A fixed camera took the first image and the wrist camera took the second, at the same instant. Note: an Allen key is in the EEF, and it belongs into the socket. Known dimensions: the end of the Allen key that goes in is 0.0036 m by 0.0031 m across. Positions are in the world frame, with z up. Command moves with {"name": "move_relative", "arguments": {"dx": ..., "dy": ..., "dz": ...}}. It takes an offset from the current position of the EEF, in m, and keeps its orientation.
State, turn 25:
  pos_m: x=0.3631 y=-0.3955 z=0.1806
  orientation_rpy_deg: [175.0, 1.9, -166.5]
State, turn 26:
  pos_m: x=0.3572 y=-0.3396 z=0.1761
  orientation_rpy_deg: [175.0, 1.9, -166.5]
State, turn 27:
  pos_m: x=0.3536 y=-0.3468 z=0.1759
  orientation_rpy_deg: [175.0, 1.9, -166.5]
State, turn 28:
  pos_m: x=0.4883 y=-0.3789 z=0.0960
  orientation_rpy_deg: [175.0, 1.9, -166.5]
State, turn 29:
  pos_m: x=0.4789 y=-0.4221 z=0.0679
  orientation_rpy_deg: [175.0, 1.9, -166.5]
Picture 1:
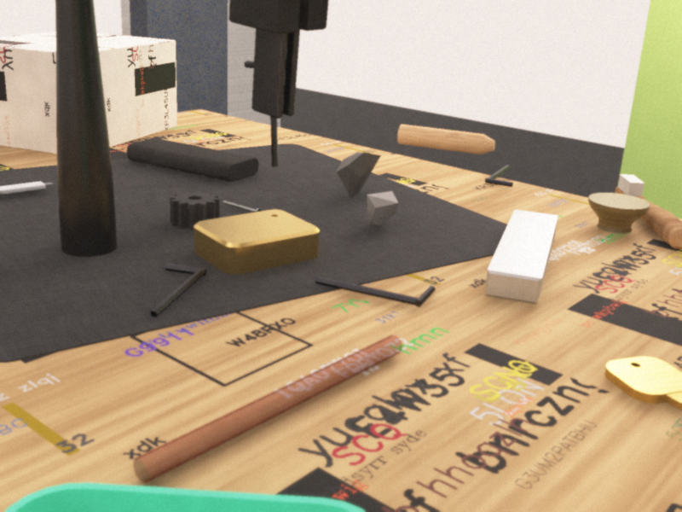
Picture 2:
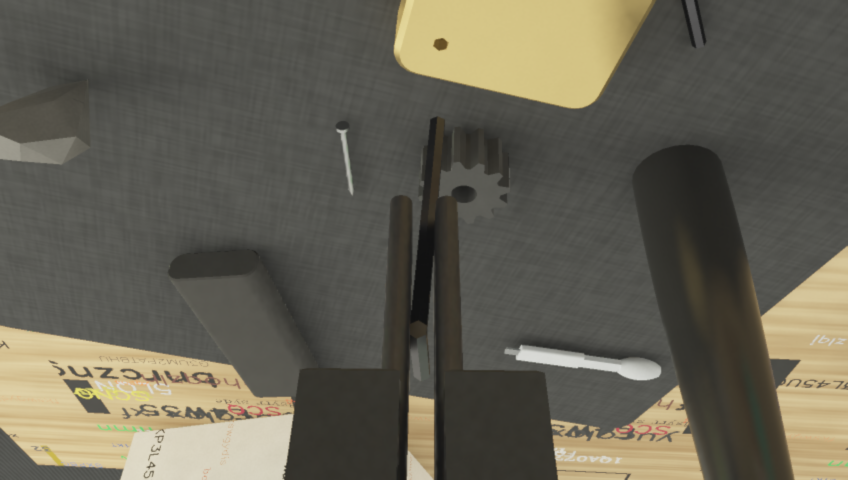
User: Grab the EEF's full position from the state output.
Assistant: x=0.4789 y=-0.4221 z=0.0679
